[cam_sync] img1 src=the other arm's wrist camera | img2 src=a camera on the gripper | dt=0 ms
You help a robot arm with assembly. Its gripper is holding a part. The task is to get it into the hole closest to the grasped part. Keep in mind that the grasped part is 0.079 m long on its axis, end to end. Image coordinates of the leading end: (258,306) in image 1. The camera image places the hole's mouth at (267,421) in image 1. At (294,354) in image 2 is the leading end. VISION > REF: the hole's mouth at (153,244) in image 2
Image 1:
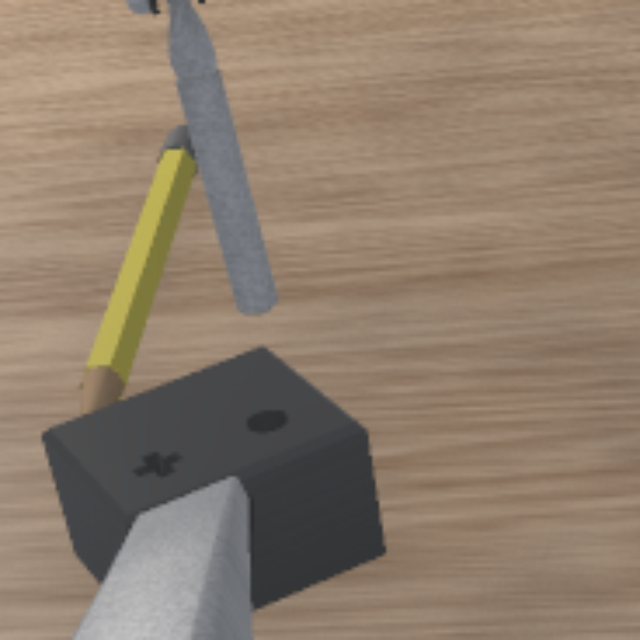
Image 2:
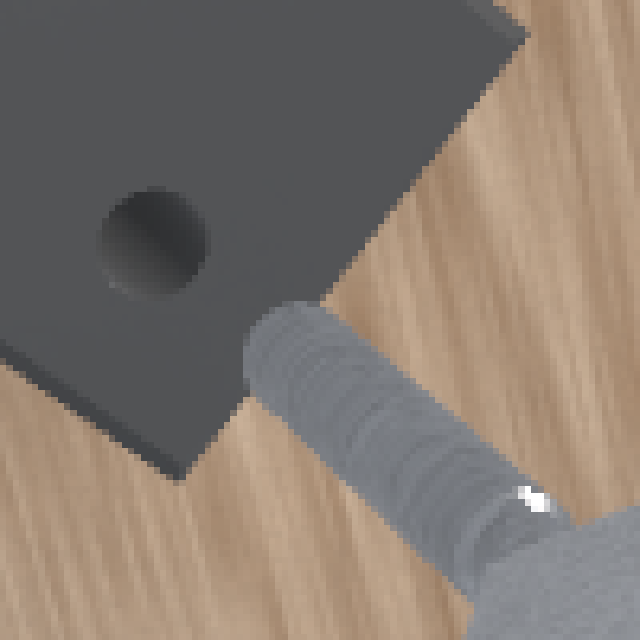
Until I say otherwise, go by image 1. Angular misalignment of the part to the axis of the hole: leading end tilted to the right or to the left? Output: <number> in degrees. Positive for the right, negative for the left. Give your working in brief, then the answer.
Leading end at (258,306)
30 mm back along its center line: (206,110)
If it were straight, that would be at (221,107)
The difference has a component of 14.6 px to the left
At about 7.31 px/mm, that's 14.6 / 7.31 = 2.0 mm
Its tail end leans asin(2.0 / 30) = 4° that way, so its leading end points to the right
Final answer: 4

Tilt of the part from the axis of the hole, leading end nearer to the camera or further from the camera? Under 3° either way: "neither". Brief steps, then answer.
If it were straight, the part would be seen about 64° from end-on
It's seen about 64° from end-on
Its tail end leans 64 - 64 = 0°
Final answer: neither

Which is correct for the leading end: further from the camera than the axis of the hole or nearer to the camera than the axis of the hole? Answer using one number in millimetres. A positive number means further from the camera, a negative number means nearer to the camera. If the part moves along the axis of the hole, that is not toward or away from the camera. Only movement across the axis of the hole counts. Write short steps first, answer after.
Image 1: leading end at (258,306), hole at (267,421)
Image 2: leading end at (294,354), hole at (153,244)
Let g be the gap along the axis, d the offset away from image 1's camera, and s the offset to the right in image 1
s ≈ 1.9 mm
In image 1 it looks 16.5 mm out along the axis: 0.87 g + 0.49 d = 16.5
In image 2 it looks -1.1 mm across the axis (down is positive): -0.97 d + 0.24 s = -1.1
Solving: g = 18.1 mm, d = 1.6 mm
Final answer: 1.6
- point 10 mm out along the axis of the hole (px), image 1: (256,362)
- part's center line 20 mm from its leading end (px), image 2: (413,461)
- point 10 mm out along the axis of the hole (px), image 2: (206,297)
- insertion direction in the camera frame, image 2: [-0.42, -0.40, 0.82]
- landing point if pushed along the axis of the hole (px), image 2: (192,256)
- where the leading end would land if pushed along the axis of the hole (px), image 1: (278,413)
